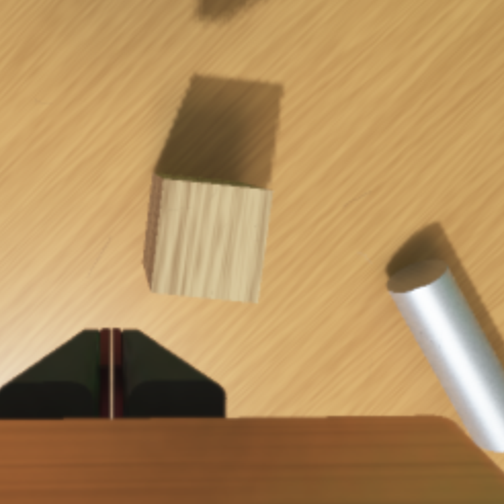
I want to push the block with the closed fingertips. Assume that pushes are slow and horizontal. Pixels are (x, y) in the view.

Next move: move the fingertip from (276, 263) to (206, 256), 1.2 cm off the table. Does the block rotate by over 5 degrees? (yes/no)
yes
